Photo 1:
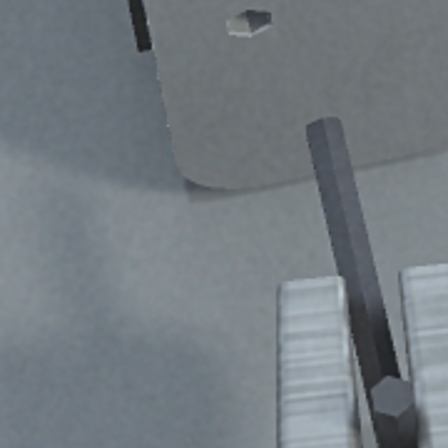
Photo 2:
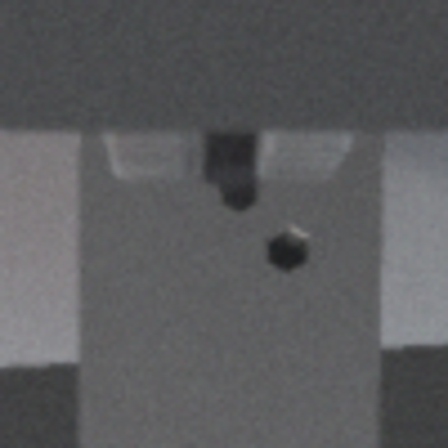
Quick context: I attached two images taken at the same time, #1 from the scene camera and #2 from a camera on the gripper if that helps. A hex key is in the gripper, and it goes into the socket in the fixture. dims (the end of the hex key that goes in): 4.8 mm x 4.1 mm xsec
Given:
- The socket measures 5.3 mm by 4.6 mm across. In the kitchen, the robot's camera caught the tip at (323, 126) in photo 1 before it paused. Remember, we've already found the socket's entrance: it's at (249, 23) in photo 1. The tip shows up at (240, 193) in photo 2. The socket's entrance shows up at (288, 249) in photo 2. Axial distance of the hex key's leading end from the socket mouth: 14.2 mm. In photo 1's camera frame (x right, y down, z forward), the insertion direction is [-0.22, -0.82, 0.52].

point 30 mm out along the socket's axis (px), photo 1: (300, 246)
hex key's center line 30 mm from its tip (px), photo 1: (377, 361)
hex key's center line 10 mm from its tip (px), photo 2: (238, 155)
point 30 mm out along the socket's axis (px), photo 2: (295, 156)
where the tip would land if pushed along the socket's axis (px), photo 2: (242, 233)
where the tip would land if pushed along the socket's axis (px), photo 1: (298, 23)
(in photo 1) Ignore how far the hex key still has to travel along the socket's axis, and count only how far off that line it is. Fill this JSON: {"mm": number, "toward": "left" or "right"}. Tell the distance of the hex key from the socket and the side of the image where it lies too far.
{"mm": 6, "toward": "right"}
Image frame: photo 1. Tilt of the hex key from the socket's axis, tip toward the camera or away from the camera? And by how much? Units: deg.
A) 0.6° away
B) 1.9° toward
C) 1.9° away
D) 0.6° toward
B
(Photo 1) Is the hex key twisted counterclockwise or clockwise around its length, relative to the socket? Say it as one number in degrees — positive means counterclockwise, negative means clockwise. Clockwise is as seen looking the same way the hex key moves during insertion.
0.6
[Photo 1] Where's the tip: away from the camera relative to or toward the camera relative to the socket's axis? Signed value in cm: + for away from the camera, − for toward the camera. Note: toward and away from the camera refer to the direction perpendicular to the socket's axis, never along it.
0.2
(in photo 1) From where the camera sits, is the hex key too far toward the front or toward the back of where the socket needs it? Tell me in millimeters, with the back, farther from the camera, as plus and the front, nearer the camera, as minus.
+2 mm
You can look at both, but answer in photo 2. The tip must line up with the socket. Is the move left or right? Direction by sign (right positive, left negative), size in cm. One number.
0.6
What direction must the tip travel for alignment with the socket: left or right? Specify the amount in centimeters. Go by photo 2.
right, 0.6 cm
